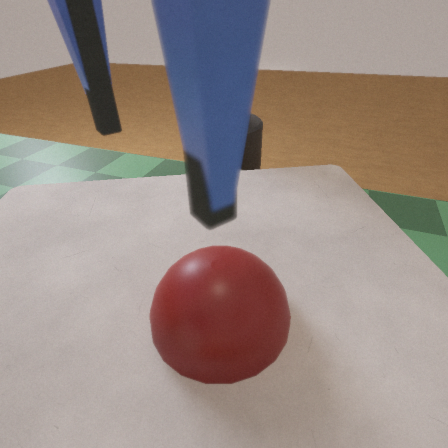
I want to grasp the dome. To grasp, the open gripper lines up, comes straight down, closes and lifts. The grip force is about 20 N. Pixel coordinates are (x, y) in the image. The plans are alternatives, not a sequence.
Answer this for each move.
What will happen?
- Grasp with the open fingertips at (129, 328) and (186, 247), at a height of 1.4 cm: It slips out as the fingers close.
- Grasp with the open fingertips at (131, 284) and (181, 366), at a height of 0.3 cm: A finger hits the dome on the way in.
